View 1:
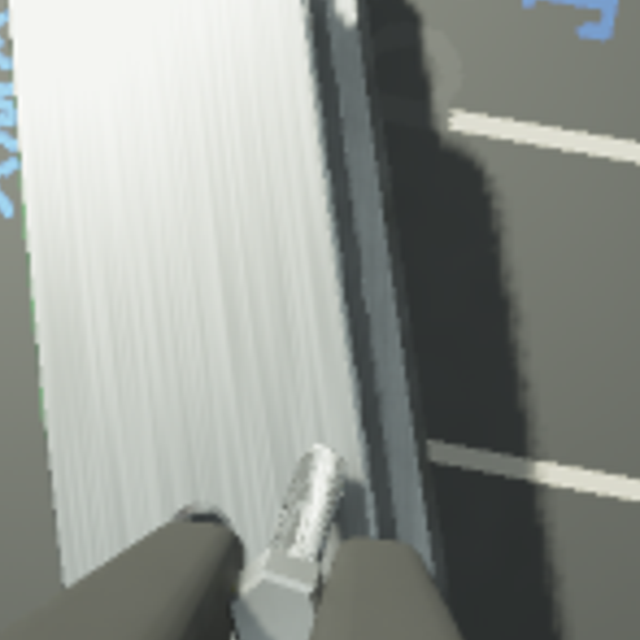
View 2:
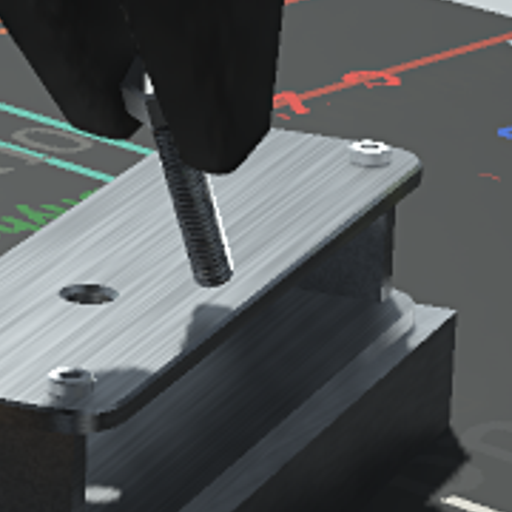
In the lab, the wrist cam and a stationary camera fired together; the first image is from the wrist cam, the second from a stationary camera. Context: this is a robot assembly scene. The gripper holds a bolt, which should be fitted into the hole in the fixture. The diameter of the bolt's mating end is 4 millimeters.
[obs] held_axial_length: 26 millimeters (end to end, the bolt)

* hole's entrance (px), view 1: [200, 537]
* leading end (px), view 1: [322, 467]
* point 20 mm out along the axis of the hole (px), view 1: [140, 519]
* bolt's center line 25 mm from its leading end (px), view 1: [277, 610]
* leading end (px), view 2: [213, 274]
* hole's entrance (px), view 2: [88, 294]
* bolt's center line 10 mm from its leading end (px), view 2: [192, 199]
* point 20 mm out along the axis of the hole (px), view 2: [94, 91]
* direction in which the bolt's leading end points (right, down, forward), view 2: [0.22, 0.67, 0.71]
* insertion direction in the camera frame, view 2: [-0.03, 0.93, 0.36]
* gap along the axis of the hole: 2.6 mm
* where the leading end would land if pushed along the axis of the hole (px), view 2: [212, 300]
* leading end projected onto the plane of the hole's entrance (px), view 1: [327, 470]
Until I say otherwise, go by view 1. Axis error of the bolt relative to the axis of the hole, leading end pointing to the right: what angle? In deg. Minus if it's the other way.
-1
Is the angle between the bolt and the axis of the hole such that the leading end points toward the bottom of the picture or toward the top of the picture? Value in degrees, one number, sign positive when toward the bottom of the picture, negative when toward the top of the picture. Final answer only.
-29
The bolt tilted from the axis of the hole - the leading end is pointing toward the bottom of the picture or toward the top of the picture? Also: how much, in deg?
up, 29 degrees
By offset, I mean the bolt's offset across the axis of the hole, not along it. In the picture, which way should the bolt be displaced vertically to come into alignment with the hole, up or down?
Down
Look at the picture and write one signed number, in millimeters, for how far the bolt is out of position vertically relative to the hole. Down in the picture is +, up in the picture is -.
-5.6 mm
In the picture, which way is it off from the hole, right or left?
right
